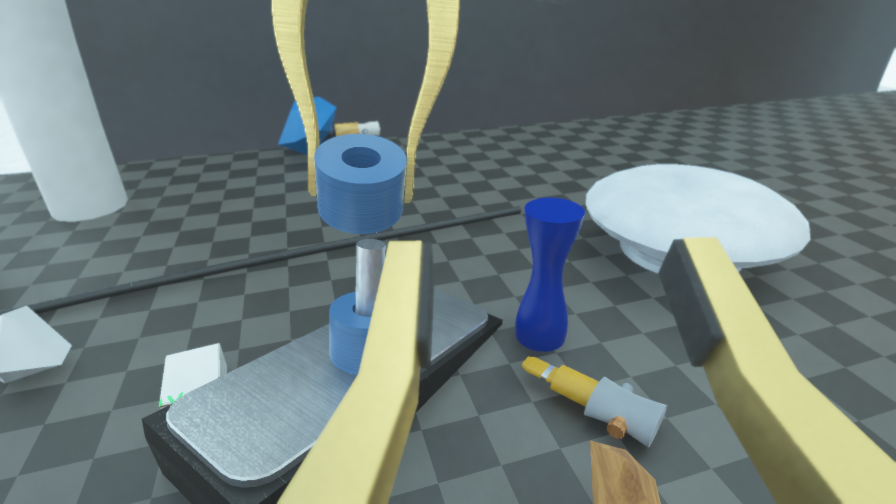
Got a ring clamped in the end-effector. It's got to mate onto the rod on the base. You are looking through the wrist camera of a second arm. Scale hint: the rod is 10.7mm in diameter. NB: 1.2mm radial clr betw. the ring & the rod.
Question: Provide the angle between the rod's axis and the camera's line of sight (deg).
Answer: 68°
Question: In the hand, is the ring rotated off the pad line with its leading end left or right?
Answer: Left
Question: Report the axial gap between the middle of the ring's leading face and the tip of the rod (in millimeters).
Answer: 14.4 mm
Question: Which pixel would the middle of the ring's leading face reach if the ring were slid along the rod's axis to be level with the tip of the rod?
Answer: (360, 243)
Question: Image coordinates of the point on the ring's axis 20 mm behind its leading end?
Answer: (361, 160)
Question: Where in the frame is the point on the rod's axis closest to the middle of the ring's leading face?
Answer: (372, 207)
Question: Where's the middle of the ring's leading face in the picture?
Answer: (360, 207)
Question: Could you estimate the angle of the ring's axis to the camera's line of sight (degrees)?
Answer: 52°
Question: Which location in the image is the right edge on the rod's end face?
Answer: (385, 244)
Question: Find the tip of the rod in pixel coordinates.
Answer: (371, 244)
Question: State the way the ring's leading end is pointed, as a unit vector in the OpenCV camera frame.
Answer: [-0.13, 0.73, 0.67]
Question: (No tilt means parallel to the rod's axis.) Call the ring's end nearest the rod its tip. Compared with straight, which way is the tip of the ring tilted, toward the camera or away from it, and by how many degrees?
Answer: Away from the camera, 21°
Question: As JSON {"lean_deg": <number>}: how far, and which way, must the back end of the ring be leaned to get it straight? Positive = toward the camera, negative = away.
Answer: {"lean_deg": -21}
